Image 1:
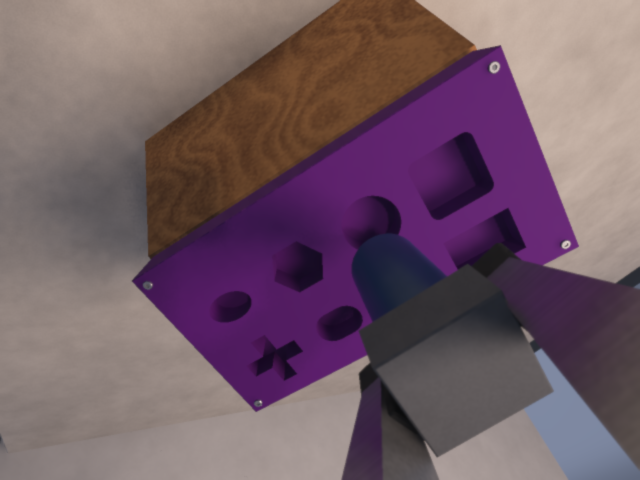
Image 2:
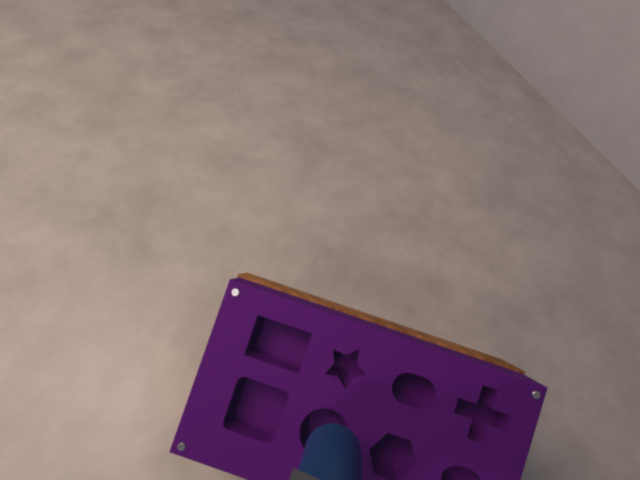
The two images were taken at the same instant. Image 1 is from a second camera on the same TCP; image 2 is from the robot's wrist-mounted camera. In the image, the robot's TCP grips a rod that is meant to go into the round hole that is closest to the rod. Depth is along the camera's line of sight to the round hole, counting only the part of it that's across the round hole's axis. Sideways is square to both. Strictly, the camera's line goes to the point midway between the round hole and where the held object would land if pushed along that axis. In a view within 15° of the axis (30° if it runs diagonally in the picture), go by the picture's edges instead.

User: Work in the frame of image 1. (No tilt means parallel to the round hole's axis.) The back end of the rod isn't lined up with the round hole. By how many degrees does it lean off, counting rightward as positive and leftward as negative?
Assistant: +6°

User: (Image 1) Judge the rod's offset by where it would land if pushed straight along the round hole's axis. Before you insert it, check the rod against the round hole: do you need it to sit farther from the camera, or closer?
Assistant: Closer

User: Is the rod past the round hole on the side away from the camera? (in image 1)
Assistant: Yes

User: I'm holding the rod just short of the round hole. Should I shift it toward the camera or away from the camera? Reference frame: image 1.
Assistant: I should shift it toward the camera.

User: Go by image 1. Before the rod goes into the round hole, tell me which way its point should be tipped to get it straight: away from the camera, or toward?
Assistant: Toward

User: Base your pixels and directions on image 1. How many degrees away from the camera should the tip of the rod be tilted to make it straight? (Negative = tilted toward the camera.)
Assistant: -3°
